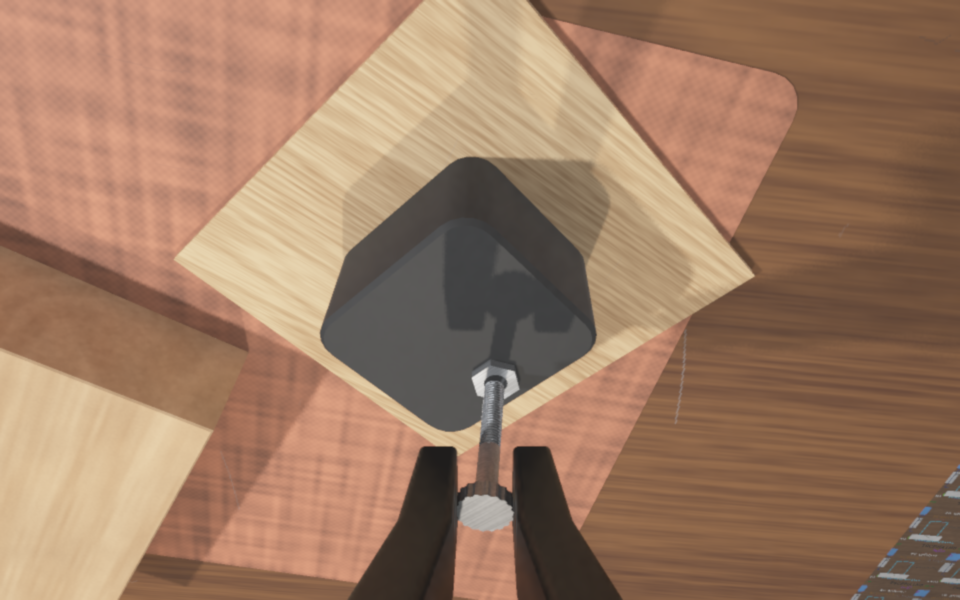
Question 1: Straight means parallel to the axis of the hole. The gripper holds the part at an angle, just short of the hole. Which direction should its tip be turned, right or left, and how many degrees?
Left, 3 degrees
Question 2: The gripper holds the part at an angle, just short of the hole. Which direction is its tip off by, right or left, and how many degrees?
Right, 3 degrees
